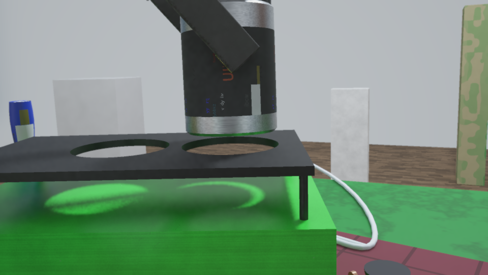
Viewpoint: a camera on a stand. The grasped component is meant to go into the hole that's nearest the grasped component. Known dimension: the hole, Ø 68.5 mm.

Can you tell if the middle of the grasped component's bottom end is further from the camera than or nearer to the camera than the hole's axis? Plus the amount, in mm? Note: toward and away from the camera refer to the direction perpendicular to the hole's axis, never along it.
Unclear from this view: probably between 10.0 mm nearer and 6.0 mm further. A closer look or another angle would help.
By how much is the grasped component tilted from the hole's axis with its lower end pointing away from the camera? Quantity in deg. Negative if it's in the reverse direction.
-3
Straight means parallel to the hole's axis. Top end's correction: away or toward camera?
toward
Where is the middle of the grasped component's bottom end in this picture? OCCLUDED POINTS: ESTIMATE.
(231, 131)
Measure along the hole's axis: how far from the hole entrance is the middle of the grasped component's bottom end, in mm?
9.1 mm
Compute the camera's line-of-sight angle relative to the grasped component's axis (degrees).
84
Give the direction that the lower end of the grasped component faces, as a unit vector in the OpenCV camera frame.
[0.04, 0.99, 0.10]
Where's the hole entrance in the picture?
(230, 144)
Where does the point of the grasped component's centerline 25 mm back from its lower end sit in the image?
(230, 95)
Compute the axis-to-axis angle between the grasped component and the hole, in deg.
3
